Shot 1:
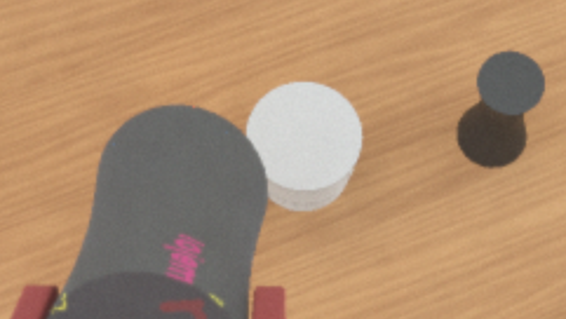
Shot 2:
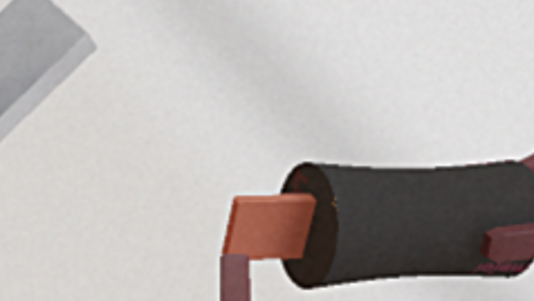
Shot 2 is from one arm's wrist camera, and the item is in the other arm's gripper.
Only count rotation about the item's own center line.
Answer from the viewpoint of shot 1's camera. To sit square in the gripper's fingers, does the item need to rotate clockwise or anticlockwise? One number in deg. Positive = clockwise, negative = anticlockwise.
6
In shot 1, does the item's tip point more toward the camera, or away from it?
away
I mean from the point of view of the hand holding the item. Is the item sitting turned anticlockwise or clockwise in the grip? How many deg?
6° anticlockwise
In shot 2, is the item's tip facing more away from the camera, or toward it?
toward
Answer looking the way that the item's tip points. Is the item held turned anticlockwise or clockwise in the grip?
anticlockwise
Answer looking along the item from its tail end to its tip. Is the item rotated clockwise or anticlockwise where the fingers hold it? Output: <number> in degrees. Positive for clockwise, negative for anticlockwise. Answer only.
-6
